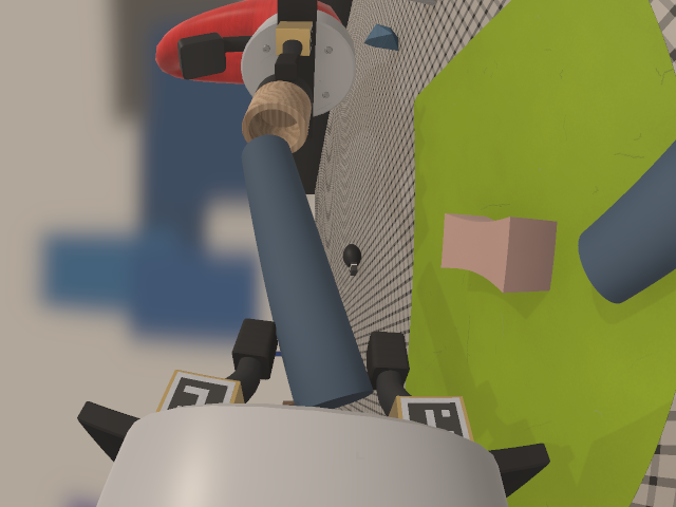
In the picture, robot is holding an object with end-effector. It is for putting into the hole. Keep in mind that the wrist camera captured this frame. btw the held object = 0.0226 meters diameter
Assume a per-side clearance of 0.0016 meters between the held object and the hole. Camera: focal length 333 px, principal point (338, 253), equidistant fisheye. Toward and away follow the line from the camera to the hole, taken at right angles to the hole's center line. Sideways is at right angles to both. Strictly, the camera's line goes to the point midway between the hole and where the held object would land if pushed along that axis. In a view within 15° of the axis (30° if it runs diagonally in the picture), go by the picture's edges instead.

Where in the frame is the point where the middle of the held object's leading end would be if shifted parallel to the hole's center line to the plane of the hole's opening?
(273, 130)

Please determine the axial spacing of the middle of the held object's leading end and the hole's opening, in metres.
0.020

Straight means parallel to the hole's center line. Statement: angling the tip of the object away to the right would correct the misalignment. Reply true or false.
true

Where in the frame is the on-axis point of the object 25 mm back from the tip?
(275, 193)

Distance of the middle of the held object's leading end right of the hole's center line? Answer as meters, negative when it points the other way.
0.000

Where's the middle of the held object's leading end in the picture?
(266, 155)

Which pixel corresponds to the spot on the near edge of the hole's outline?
(280, 110)

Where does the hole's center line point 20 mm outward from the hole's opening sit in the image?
(266, 155)

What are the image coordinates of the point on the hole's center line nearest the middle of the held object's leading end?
(267, 155)

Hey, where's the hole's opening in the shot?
(274, 131)

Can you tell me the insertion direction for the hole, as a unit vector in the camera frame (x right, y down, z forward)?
[0.02, -0.82, 0.57]
